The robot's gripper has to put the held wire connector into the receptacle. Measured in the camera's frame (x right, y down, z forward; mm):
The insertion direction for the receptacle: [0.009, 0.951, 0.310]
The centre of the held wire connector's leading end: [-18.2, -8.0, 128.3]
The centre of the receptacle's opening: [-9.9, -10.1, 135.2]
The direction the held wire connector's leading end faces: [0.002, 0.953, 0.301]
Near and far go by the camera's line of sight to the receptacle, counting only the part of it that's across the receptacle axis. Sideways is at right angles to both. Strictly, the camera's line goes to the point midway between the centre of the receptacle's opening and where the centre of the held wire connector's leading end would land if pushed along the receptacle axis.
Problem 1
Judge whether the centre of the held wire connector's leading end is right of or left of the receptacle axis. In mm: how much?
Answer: left, 9.1 mm
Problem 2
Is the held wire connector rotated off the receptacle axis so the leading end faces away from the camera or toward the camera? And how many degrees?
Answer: 0 deg
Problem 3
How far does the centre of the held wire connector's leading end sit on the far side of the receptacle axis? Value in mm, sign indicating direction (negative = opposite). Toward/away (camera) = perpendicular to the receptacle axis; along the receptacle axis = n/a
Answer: -6.3
